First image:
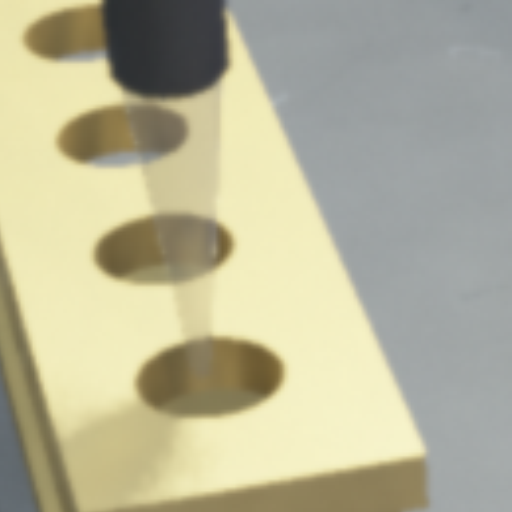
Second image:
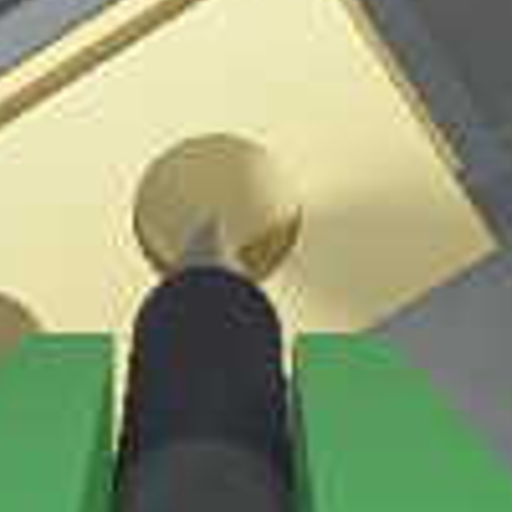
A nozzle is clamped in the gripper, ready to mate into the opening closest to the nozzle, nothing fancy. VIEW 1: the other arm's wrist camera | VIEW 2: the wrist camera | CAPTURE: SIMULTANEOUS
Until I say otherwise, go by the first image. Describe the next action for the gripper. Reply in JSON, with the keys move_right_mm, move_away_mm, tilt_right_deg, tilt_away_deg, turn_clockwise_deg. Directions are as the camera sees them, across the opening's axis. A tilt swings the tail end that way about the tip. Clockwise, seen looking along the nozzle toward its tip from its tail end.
{"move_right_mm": 0.8, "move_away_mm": -1.0, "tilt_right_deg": 0, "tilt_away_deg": 0, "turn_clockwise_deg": 0}
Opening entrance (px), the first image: (210, 377)
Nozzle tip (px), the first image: (201, 371)
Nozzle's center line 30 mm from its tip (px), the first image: (173, 102)
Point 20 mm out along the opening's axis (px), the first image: (191, 201)
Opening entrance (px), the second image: (216, 215)
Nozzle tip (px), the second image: (209, 228)
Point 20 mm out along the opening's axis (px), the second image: (217, 275)
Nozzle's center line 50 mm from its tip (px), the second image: (205, 408)
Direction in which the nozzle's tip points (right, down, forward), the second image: [0.00, -0.16, 0.99]
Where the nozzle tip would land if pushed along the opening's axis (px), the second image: (209, 227)
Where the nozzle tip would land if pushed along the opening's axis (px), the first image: (201, 372)
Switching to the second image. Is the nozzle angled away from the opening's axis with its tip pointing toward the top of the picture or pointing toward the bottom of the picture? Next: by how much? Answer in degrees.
Up, 0.2°
